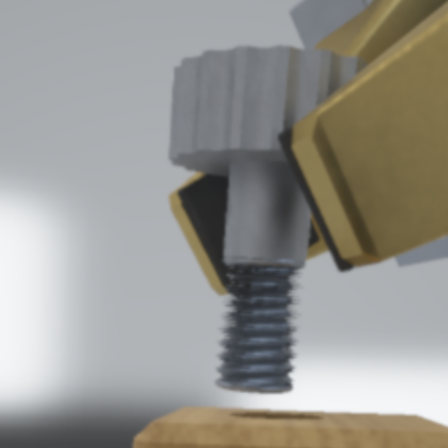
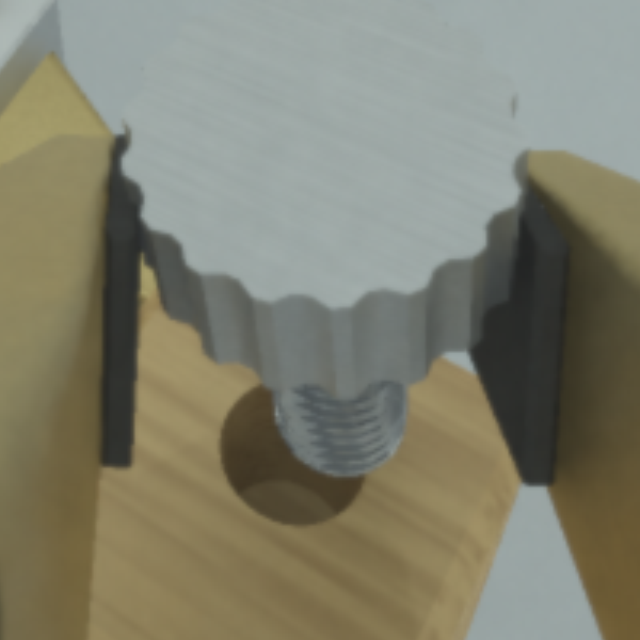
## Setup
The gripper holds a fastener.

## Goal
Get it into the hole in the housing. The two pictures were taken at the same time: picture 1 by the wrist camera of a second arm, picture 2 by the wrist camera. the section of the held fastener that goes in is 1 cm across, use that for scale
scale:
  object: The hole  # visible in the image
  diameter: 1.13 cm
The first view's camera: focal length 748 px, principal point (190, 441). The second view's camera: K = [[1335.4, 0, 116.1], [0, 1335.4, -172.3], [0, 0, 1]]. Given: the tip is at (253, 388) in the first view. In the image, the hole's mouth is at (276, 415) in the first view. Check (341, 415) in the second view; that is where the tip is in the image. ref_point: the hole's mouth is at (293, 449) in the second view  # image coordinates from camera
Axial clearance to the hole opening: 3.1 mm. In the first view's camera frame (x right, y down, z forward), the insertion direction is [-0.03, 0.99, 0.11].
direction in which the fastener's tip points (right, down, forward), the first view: [-0.07, 0.98, 0.21]
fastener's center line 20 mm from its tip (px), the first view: (268, 218)
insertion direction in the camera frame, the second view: [0.03, 0.77, 0.64]
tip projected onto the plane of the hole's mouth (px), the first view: (252, 413)
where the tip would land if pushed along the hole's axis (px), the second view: (338, 434)
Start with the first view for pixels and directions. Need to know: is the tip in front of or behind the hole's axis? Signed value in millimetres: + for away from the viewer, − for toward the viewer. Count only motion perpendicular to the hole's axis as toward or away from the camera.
2.4
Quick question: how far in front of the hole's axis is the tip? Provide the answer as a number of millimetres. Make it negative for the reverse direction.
-2.4
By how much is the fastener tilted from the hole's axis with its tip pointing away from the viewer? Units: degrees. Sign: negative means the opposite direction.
6
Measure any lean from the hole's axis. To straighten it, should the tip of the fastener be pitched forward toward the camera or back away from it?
The tip should be pitched forward toward the camera.
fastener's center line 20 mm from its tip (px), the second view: (329, 266)
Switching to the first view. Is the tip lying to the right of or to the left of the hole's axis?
left
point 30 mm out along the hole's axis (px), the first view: (286, 154)
